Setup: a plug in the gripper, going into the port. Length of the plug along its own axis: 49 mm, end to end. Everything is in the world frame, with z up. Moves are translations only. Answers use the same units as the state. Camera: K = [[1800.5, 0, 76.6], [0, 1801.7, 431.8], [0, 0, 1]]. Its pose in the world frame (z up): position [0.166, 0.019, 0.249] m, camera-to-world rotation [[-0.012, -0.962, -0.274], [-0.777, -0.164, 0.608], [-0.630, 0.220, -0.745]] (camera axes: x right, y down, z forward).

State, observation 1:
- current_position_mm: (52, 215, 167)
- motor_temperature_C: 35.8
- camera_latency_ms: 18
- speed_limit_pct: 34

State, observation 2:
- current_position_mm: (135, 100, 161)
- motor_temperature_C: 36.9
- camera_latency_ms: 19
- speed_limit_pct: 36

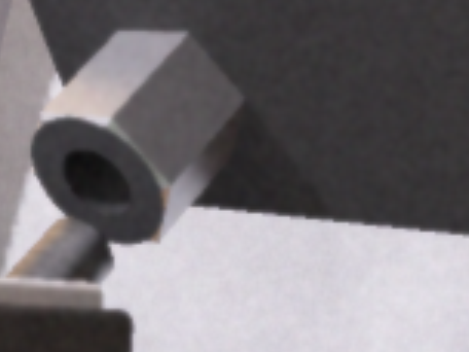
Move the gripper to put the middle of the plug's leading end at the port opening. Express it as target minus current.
(4, 0, -1)

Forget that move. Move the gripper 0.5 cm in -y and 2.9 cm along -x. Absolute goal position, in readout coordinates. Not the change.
(106, 95, 161)

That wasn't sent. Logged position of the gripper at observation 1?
(52, 215, 167)
